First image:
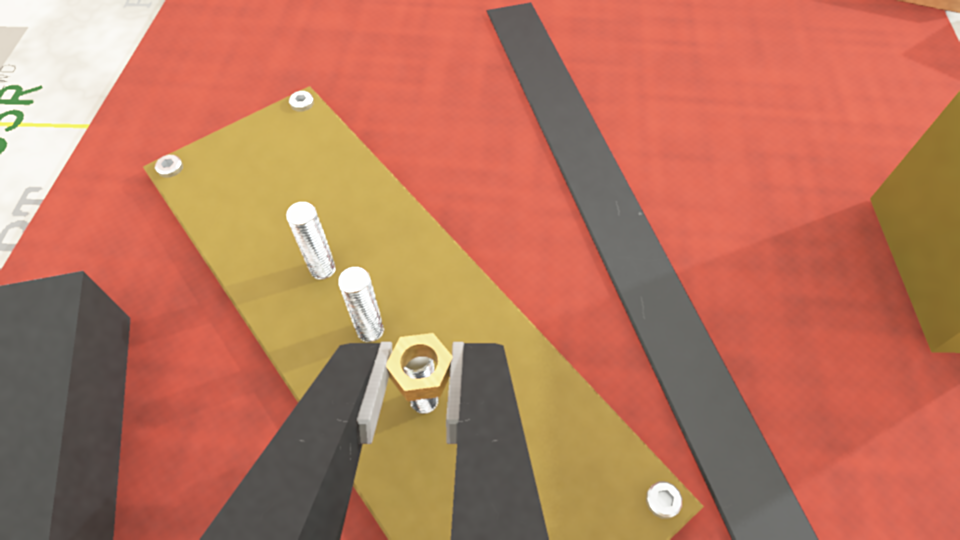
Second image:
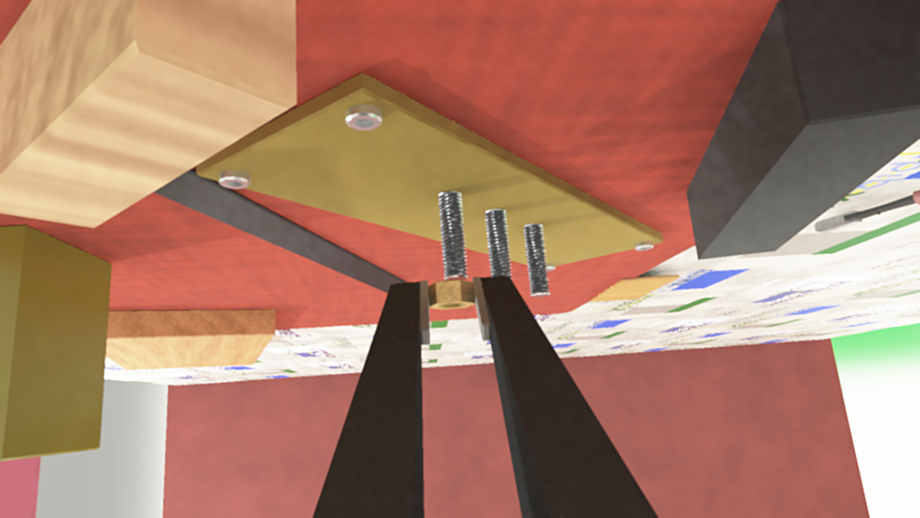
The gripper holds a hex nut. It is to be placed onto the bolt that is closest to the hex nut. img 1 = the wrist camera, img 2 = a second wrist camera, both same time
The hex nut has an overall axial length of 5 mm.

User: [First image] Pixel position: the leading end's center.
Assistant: x=421, y=373
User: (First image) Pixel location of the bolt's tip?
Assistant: x=415, y=356
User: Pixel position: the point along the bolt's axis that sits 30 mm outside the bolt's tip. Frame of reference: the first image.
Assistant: x=396, y=264
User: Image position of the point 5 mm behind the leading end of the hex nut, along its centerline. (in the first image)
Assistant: x=419, y=361
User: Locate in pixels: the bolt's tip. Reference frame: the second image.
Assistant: x=456, y=278
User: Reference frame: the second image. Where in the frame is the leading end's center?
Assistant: x=450, y=284
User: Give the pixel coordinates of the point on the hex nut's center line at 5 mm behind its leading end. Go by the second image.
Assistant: x=452, y=305
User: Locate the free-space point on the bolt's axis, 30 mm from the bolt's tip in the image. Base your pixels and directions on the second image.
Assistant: x=465, y=406
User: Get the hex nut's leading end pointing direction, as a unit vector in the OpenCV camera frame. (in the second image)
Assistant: [-0.07, -0.97, 0.23]
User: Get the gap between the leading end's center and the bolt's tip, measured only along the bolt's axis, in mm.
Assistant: 2.0 mm
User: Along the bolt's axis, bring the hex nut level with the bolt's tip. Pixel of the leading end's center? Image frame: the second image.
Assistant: x=450, y=275
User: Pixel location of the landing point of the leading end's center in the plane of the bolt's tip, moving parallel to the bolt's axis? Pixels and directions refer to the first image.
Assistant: x=422, y=378
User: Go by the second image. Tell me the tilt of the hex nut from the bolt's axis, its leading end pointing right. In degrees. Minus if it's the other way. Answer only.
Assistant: 0
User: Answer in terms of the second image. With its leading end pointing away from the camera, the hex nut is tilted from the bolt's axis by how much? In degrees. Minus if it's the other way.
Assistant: 0
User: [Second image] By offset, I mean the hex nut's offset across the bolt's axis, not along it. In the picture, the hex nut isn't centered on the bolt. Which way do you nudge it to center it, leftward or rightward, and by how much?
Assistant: Rightward, 1.4 mm
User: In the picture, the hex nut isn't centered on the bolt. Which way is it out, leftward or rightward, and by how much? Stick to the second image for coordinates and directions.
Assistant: Leftward, 1.4 mm
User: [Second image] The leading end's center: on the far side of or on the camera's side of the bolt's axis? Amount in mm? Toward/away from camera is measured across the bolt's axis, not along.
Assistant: camera's side, 4.2 mm
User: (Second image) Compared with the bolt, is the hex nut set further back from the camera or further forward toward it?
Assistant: Further forward
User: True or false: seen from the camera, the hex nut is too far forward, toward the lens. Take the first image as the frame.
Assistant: True
